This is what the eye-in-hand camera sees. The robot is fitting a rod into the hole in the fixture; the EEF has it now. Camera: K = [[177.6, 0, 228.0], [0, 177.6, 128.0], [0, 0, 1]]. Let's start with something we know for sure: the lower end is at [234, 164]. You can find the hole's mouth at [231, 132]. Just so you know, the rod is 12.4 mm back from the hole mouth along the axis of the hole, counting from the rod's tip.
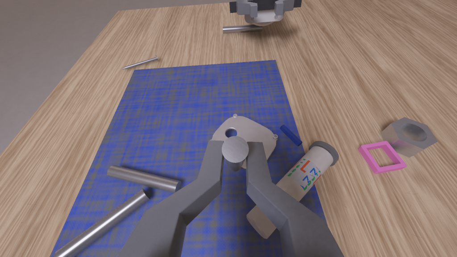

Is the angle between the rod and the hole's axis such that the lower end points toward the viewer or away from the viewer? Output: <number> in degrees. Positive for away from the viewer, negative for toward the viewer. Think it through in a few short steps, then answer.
If it were straight, the rod would be seen about 24° from end-on
It's seen about 5° from end-on
Its upper end leans 24 - 5 = 19° toward the viewer, so its lower end points away from the viewer
Final answer: 19
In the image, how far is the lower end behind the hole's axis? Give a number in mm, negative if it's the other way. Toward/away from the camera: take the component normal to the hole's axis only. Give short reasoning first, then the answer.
Lower end at [234, 164], hole at [231, 132]
Gap along the axis ≈ 12.4 mm
Pushed straight in, it lands at [235, 170]
Its miss has a component of 37.3 px toward the viewer
Scale that way ≈ 0.94 px/mm
Offset = 37.3 / 0.94 = 39.7 mm
Final answer: -39.7
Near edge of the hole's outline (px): [231, 137]
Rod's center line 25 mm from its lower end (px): [234, 160]
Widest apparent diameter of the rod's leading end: 14 px
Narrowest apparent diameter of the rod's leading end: 14 px
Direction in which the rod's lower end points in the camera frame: [0.03, 0.28, 0.96]
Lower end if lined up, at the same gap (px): [230, 125]
